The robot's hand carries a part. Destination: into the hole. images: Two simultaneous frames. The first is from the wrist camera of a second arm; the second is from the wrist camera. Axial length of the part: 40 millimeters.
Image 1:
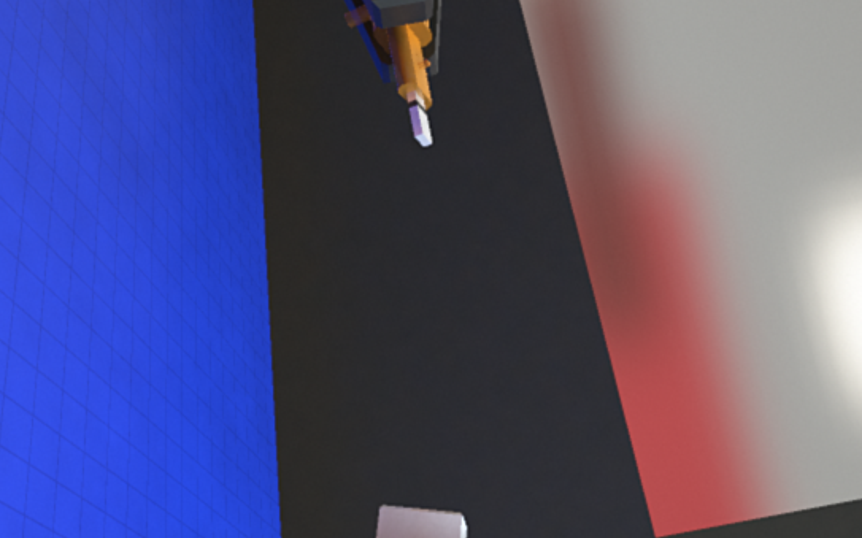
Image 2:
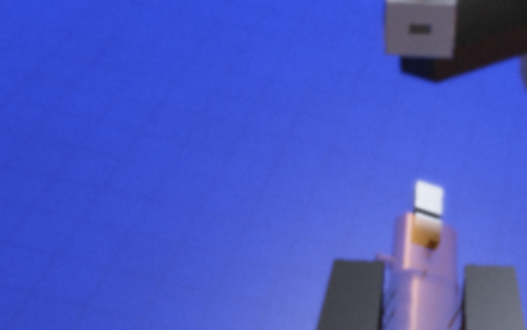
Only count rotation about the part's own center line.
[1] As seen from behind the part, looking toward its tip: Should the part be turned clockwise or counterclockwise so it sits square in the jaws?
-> counterclockwise
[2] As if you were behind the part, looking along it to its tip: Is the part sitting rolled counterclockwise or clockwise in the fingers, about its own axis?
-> clockwise
